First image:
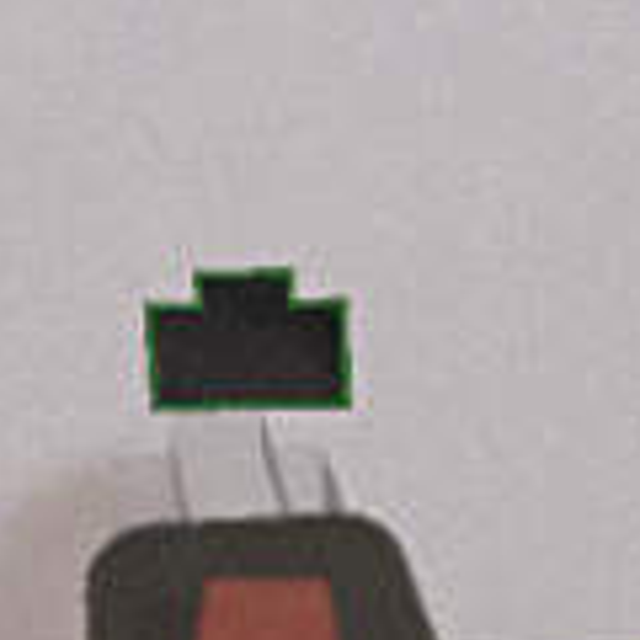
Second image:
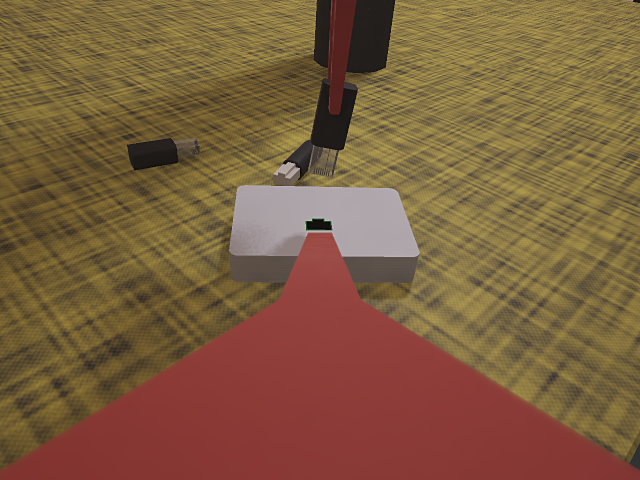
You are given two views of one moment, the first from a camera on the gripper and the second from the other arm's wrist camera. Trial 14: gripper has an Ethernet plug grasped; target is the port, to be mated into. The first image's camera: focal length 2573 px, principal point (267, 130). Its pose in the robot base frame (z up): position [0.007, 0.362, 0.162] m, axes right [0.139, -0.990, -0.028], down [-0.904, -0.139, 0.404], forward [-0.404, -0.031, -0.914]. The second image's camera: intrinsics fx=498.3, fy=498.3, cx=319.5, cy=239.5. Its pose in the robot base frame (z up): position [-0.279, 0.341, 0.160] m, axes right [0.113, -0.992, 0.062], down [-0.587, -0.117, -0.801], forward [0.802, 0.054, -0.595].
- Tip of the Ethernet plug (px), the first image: (215, 504)
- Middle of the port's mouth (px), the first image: (248, 355)
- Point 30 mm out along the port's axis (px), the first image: (228, 625)
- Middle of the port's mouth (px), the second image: (318, 225)
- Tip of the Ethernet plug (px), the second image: (320, 173)
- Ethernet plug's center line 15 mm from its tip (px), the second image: (326, 143)
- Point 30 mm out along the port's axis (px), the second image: (322, 173)
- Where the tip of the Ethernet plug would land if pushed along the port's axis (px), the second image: (317, 219)
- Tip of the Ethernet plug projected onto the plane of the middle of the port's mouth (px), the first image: (235, 277)
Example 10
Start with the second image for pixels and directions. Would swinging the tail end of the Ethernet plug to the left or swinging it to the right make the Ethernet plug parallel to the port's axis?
Left
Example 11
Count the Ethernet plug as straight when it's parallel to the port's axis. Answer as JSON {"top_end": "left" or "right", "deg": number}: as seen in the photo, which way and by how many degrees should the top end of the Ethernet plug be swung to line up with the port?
{"top_end": "left", "deg": 8}
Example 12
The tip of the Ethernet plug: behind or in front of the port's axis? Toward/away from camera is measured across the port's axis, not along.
Behind
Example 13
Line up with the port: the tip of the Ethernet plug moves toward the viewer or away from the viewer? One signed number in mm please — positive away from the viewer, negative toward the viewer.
-5.5
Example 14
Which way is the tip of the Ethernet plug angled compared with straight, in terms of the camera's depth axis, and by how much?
Toward the camera, 7°
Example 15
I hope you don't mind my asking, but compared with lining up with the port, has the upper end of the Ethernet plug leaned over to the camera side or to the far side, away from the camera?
Far side
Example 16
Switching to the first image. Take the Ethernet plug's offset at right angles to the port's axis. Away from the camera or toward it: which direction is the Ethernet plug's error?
Toward the camera.
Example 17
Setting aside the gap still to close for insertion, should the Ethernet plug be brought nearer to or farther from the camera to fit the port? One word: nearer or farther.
farther
